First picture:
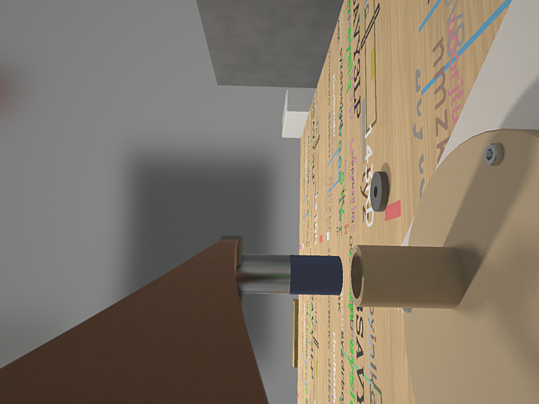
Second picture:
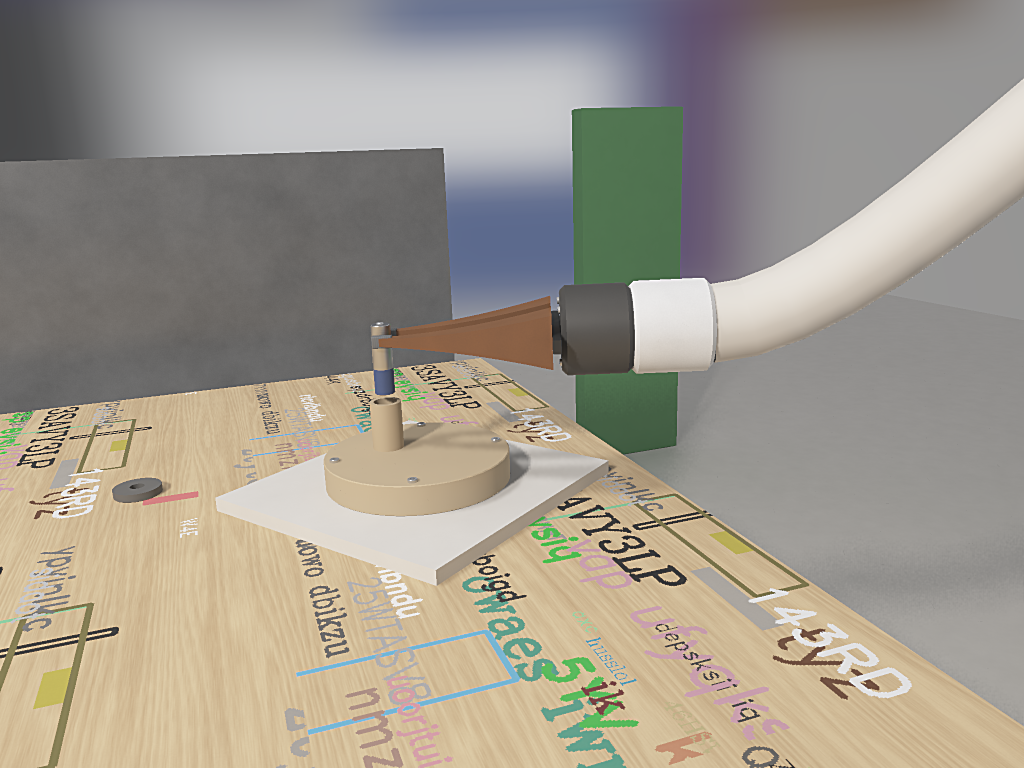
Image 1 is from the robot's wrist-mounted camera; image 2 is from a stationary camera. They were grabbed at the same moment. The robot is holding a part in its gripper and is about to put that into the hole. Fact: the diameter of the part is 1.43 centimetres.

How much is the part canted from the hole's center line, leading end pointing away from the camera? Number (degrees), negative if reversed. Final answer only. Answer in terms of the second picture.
+0.2
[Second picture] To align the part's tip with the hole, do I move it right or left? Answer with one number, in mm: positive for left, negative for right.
0
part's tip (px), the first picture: [339, 275]
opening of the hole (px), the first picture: [356, 275]
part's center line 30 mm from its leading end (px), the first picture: [258, 273]
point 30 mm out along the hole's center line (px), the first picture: [274, 273]
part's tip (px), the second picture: [385, 392]
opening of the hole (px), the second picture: [385, 401]
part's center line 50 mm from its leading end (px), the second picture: [379, 324]
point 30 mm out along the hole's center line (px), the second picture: [382, 360]
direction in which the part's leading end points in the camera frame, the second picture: [0.03, 0.96, 0.27]
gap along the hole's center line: 6 mm
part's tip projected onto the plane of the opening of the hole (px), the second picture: [385, 401]
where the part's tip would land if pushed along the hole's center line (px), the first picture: [356, 275]
